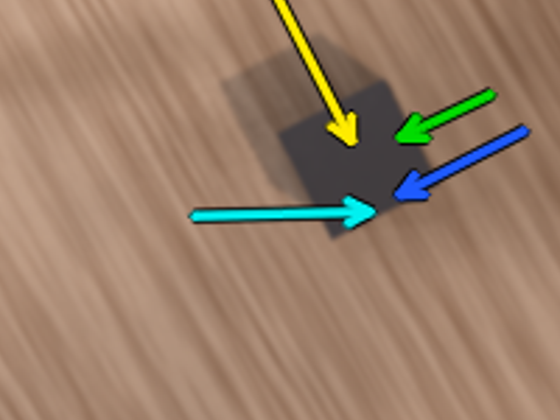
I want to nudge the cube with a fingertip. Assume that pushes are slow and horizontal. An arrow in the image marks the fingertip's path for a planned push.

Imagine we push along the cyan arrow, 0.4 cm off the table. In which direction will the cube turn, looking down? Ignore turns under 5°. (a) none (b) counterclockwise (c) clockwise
b
